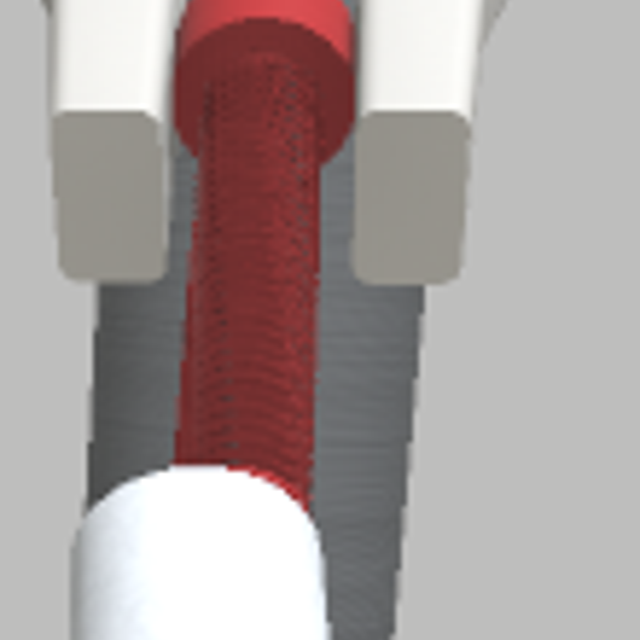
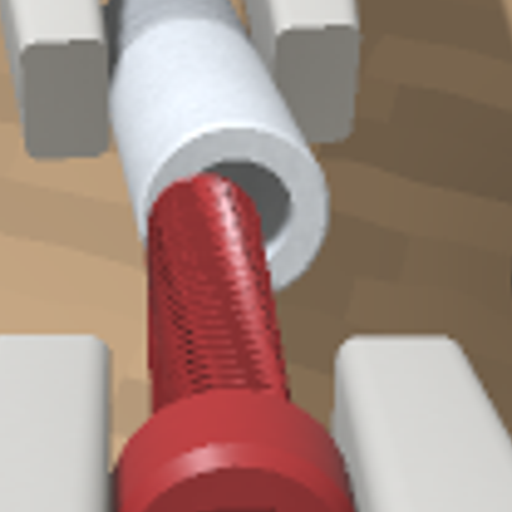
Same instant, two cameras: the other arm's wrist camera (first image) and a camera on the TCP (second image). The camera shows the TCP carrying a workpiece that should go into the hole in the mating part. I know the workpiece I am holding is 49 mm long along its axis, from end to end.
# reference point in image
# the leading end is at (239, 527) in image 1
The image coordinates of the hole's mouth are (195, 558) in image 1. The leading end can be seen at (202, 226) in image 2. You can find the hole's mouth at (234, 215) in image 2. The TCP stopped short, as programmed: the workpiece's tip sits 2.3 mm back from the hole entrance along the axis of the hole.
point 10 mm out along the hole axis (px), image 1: (190, 438)
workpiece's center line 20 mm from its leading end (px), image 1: (251, 305)
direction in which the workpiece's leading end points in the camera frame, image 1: [-0.06, 0.75, -0.66]
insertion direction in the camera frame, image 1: [0.02, 0.76, -0.65]
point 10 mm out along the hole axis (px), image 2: (253, 263)
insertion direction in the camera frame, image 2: [-0.13, -0.35, 0.93]
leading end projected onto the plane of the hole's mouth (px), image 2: (199, 215)
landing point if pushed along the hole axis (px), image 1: (241, 556)

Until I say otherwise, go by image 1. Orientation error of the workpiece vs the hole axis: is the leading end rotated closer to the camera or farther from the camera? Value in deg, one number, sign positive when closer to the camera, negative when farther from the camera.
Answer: 1

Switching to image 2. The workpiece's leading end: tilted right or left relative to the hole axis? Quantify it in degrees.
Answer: 4° right
